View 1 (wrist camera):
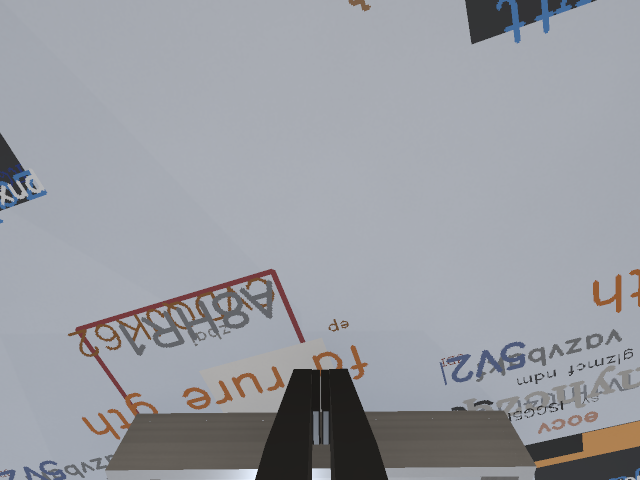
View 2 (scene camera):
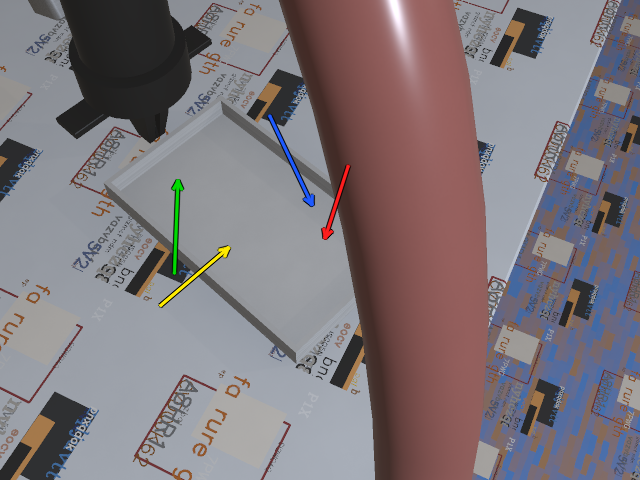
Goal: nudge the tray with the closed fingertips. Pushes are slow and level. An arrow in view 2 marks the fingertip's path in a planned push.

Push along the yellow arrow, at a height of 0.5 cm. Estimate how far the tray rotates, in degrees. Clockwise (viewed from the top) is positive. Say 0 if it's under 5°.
0
